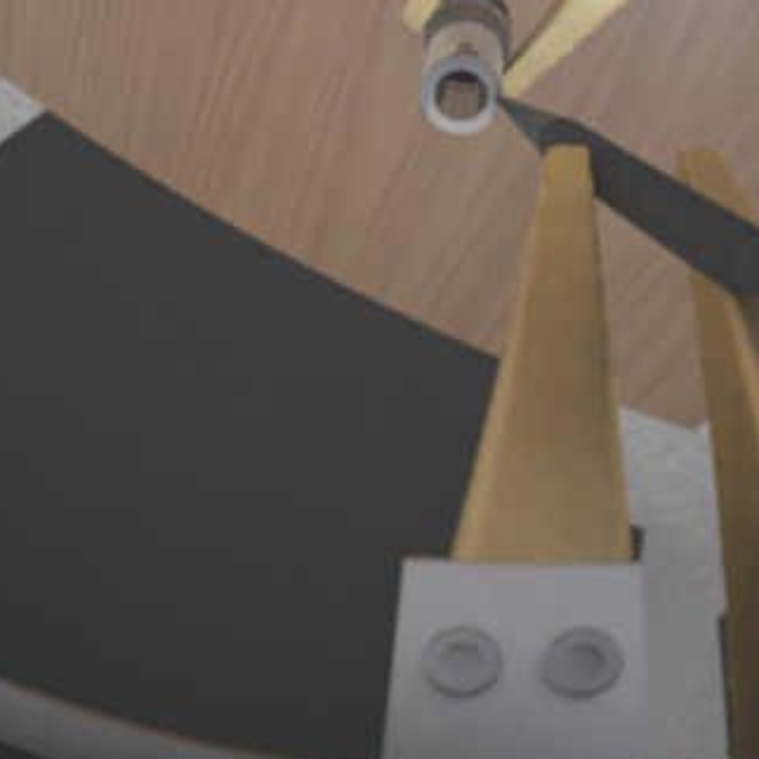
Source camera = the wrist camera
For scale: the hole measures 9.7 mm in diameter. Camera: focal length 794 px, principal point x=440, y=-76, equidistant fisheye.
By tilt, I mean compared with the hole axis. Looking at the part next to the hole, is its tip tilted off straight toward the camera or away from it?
Its tip is tilted off away from the camera.
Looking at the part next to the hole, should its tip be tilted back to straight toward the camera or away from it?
Its tip should be tilted back toward the camera.
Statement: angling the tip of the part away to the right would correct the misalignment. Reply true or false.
true
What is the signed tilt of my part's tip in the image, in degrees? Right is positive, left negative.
-21°
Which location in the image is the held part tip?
x=497, y=98
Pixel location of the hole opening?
x=460, y=96
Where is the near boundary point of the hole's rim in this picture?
x=461, y=69
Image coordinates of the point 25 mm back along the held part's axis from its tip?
x=561, y=141
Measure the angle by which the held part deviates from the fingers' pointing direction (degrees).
33
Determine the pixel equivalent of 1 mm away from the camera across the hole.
5.4
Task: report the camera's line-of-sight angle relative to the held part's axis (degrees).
27
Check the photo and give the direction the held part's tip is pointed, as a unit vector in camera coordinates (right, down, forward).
[-0.31, -0.06, 0.95]
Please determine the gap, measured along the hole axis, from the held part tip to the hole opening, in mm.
0
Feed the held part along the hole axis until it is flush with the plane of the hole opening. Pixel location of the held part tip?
x=497, y=97
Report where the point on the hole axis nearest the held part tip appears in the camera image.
x=460, y=96
